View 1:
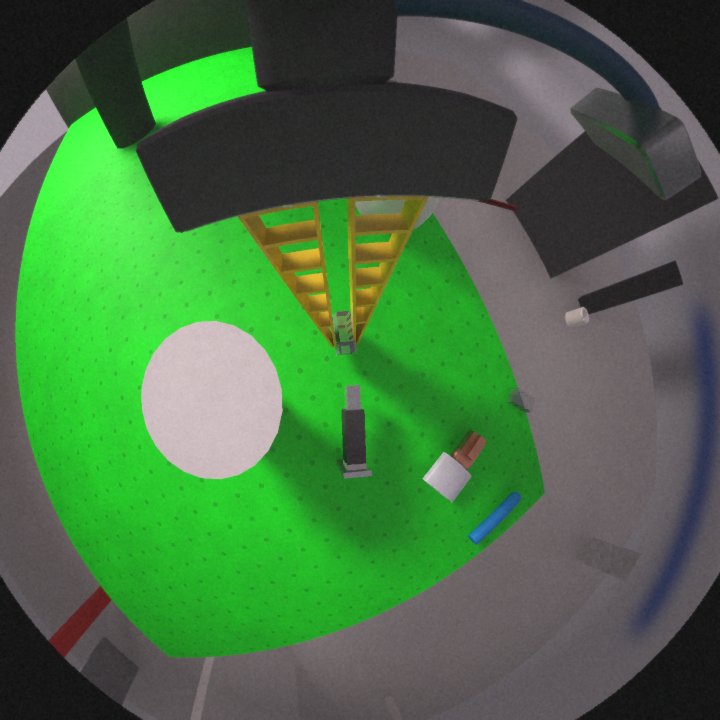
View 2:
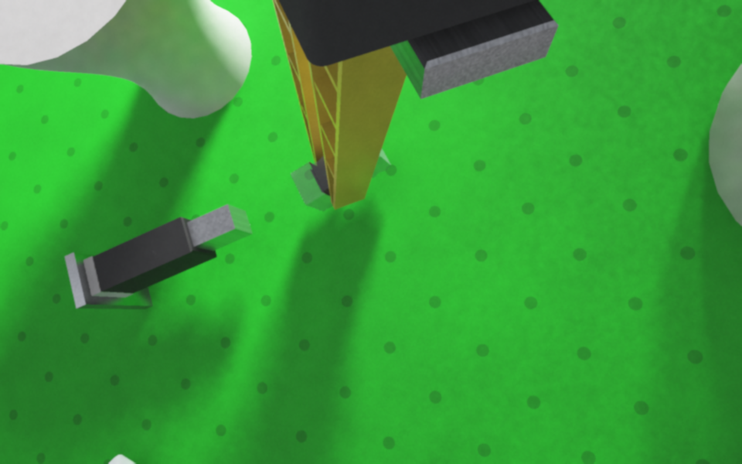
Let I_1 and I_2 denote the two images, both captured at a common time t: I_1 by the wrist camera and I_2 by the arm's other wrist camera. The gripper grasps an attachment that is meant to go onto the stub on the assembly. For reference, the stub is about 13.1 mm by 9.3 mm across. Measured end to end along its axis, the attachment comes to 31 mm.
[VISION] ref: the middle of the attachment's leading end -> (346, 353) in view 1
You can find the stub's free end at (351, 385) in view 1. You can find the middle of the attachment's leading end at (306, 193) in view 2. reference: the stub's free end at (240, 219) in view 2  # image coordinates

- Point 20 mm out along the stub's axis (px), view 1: (350, 357)
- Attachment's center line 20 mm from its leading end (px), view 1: (343, 327)
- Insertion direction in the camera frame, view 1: [0.03, 0.99, -0.11]
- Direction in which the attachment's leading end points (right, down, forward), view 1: [0.14, 0.99, -0.03]
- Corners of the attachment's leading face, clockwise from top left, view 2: (289, 173), (308, 182), (323, 212), (305, 205)
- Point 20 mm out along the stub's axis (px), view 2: (289, 197)
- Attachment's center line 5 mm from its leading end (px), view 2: (318, 186)
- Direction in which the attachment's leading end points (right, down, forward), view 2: [-0.85, 0.49, 0.20]
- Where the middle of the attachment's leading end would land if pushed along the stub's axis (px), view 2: (249, 218)
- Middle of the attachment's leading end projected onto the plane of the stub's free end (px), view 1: (347, 386)
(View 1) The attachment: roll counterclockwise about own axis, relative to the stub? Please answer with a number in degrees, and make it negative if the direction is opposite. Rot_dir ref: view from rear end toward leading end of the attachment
2
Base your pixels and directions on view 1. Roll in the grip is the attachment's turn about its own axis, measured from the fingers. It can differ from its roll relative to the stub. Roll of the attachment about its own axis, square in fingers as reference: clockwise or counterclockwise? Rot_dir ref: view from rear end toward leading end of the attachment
Counterclockwise
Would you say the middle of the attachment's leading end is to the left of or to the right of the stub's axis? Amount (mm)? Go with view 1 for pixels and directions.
3 mm left
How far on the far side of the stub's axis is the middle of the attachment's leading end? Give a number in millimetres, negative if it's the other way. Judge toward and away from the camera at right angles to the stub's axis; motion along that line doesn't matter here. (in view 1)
8
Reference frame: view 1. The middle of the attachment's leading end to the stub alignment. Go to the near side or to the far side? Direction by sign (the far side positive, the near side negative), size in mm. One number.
-8
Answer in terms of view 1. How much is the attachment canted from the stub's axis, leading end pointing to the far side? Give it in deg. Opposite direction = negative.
4
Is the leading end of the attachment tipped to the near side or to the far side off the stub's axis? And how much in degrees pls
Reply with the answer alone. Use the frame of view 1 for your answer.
4 degrees to the far side
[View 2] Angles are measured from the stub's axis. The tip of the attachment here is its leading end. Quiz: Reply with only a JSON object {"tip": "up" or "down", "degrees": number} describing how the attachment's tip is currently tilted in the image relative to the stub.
{"tip": "down", "degrees": 7}
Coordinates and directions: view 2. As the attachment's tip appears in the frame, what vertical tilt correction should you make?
Tip tilted up
